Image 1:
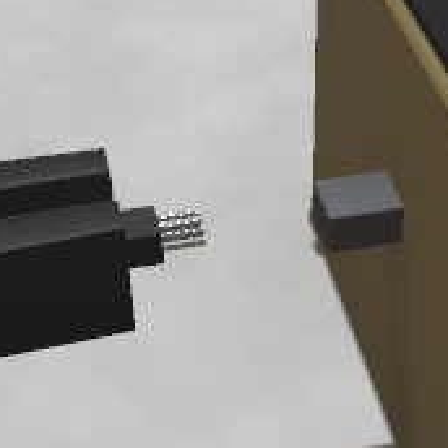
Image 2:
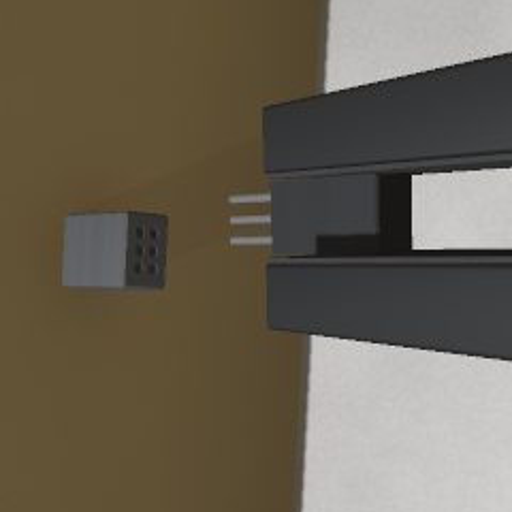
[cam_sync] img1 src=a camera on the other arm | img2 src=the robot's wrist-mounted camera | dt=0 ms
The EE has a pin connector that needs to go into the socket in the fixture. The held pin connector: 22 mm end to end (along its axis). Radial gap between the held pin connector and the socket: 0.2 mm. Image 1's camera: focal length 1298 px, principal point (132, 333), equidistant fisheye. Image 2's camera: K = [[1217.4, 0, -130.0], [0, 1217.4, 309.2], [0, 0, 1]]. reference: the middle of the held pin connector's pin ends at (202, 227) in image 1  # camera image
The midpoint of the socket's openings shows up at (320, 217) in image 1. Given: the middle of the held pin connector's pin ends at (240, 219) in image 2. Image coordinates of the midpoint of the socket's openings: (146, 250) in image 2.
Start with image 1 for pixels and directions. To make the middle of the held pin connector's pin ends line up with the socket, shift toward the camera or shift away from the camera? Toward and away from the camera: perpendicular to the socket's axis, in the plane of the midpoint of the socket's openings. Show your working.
Image 1: tip at (202, 227), socket at (320, 217)
Image 2: tip at (240, 219), socket at (146, 250)
Let g be the gap along the axis, d the offset away from image 1's camera, and s the offset downward in image 1
s ≈ -1.3 mm
In image 1 it looks 20.0 mm out along the axis: 0.98 g + 0.21 d = 20.0
In image 2 it looks -3.7 mm across the axis (down is positive): 0.79 d - 0.61 s = -3.7
Solving: g = 21.6 mm, d = -5.7 mm
=> Away
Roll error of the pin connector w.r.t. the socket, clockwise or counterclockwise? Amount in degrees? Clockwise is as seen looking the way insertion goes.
6° counterclockwise
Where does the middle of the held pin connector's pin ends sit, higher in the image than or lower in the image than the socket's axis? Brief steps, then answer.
Tip at (202, 227), socket at (320, 217)
Gap along the axis ≈ 21.7 mm
Pushed straight in, it lands at (326, 208)
Its miss has a component of 7.7 px up in the image
Scale that way ≈ 5.78 px/mm
Offset = 7.7 / 5.78 = 1.3 mm
=> Higher
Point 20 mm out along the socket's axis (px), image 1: (208, 234)
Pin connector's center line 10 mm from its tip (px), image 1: (143, 236)
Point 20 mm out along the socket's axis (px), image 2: (255, 249)
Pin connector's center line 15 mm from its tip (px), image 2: (340, 215)
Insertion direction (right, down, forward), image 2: [-0.50, -0.03, 0.87]
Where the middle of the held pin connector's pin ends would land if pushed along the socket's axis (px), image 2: (121, 224)
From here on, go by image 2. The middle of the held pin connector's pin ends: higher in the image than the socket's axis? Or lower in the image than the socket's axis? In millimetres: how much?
3.8 mm higher
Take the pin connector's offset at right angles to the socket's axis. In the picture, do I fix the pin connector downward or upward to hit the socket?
Fix it downward in the picture.
